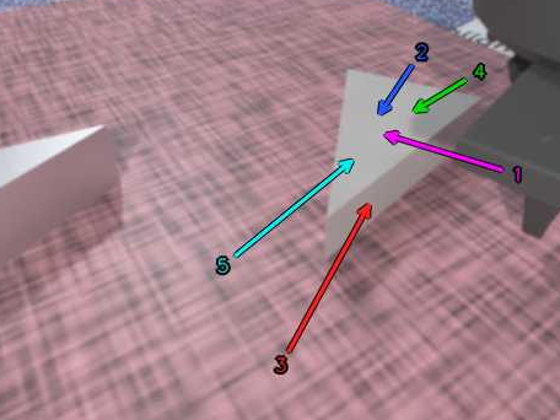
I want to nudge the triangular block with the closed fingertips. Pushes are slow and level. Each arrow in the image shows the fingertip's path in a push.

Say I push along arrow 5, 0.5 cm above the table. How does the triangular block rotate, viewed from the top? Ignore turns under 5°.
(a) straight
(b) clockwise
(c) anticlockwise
c
